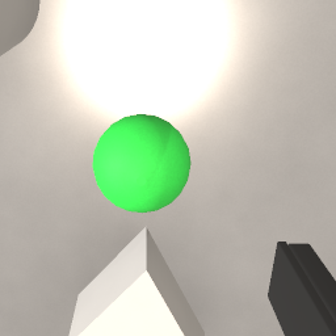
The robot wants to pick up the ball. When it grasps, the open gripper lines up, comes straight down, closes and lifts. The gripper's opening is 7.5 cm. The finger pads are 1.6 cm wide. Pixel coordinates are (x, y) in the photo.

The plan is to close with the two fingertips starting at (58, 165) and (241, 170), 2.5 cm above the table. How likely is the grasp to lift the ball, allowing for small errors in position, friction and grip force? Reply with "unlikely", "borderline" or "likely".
likely
